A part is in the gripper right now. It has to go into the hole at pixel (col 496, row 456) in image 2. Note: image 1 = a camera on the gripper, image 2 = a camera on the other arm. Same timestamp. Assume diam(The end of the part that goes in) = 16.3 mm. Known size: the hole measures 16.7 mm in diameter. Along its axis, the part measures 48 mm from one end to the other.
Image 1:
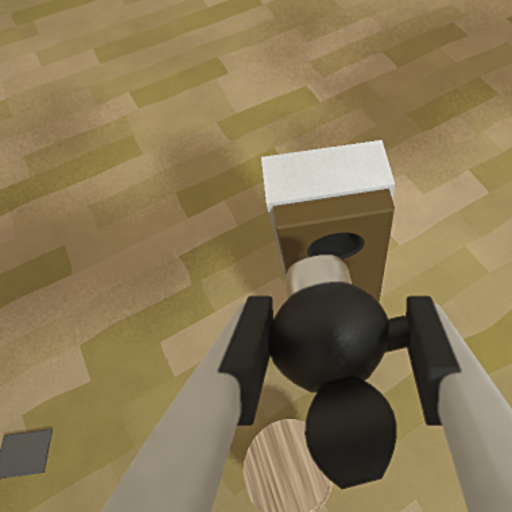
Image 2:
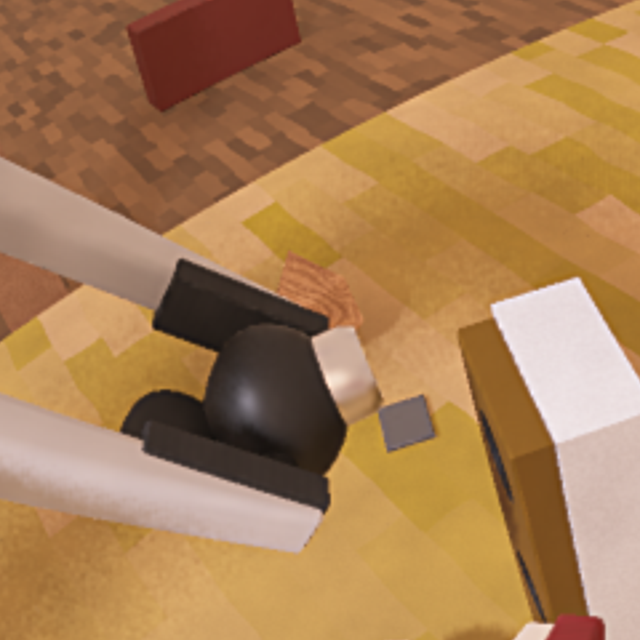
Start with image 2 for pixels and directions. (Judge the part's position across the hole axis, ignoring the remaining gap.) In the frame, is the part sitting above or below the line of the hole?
Above
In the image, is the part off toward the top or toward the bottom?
Top
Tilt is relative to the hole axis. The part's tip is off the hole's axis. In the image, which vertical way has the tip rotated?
Up
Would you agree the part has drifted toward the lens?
Yes
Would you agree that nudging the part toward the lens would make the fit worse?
Yes
